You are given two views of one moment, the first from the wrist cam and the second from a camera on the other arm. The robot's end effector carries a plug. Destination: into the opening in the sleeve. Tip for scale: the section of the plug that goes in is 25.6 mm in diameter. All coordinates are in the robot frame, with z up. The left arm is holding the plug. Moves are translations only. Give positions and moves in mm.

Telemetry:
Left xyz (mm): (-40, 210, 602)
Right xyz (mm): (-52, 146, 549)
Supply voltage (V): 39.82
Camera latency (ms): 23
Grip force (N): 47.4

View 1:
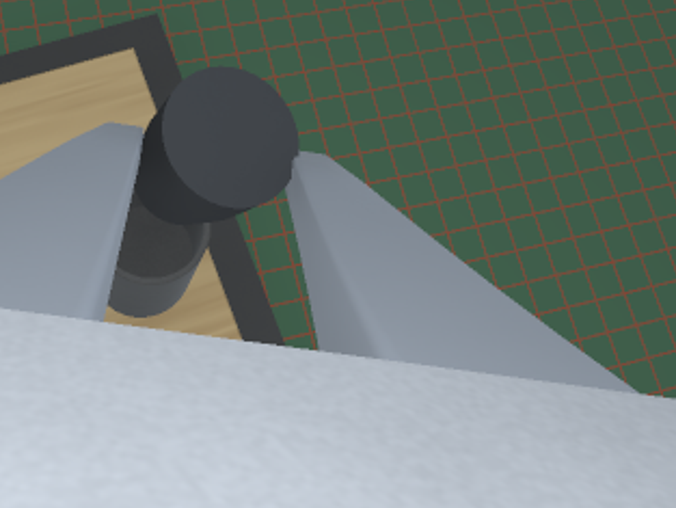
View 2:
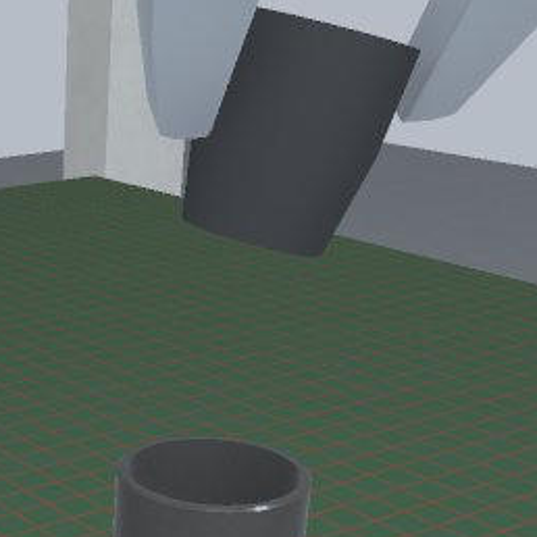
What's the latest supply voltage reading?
39.82 V
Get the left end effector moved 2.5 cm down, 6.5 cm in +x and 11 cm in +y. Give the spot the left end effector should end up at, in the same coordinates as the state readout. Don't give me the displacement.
(25, 320, 577)
